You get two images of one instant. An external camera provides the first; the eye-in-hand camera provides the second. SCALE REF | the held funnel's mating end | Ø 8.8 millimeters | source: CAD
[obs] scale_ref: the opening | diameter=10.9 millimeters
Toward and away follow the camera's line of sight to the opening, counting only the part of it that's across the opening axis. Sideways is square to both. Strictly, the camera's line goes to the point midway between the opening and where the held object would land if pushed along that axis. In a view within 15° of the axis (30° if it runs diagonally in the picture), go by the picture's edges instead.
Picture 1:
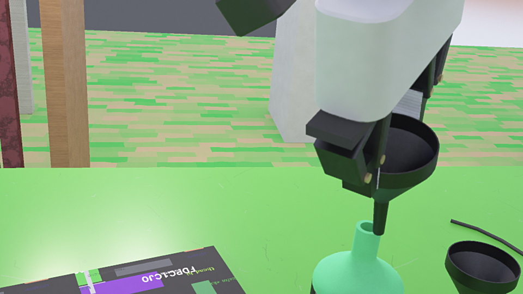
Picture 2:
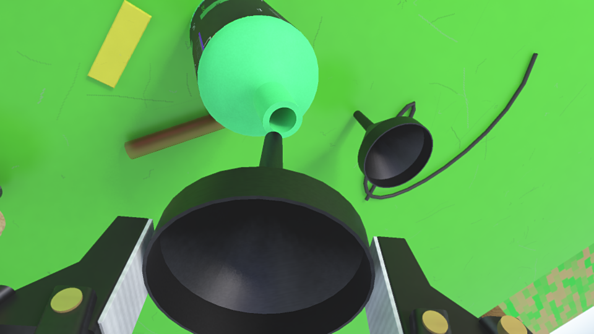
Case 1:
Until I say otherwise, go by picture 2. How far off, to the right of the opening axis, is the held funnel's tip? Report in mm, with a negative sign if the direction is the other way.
-6.7
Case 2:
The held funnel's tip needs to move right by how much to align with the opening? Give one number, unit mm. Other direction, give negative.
+6.7
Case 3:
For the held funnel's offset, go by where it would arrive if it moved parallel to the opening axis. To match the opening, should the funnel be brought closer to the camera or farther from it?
Closer
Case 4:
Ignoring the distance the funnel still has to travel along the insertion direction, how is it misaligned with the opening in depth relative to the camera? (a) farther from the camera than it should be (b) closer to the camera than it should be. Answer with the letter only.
a
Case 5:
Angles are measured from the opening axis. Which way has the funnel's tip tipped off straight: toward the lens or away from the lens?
Away from the lens, by 7°.
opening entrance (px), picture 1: (369, 227)
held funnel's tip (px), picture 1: (378, 231)
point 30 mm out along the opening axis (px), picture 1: (377, 183)
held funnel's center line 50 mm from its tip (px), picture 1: (385, 168)
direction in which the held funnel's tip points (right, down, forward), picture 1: [0.05, 0.78, 0.63]
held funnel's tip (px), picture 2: (273, 139)
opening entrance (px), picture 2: (282, 120)
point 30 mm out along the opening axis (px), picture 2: (306, 161)
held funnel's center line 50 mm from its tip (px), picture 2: (265, 228)
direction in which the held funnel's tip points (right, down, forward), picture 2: [-0.01, -0.55, 0.83]
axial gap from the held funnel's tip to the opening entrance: 1.7 mm
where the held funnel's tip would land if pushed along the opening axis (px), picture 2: (272, 137)
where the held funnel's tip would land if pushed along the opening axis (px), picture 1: (377, 233)
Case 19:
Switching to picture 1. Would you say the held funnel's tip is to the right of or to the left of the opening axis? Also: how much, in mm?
right, 5.9 mm
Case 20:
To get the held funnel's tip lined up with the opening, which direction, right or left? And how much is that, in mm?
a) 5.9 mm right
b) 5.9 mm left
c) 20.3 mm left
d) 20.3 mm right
b
